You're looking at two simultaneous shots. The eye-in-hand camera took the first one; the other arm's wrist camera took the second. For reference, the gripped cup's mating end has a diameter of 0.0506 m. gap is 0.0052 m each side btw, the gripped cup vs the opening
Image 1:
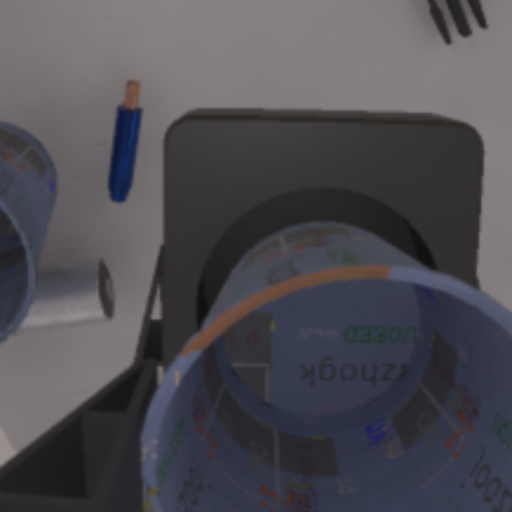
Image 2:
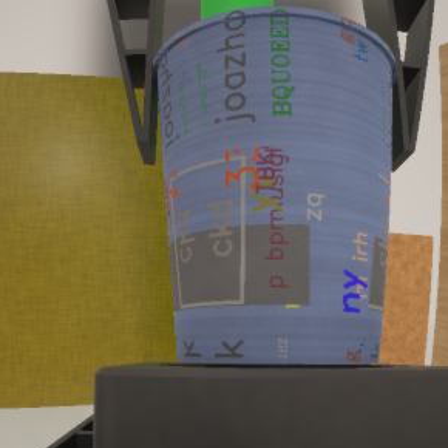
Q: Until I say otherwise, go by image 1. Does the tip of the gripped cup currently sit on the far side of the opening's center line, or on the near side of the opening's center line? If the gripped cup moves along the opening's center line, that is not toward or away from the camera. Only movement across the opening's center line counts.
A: far side
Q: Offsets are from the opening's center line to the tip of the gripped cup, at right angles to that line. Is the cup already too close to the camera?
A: No
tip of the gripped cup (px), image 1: (320, 323)
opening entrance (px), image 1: (320, 310)
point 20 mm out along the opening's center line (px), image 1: (327, 337)
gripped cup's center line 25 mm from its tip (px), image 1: (330, 358)
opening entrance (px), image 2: (276, 365)
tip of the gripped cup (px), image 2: (278, 362)
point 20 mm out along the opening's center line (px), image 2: (276, 288)
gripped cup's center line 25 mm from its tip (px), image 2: (278, 264)
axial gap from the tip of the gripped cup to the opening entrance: 0.9 mm
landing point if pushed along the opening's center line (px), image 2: (278, 365)
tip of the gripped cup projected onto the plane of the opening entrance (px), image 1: (320, 321)
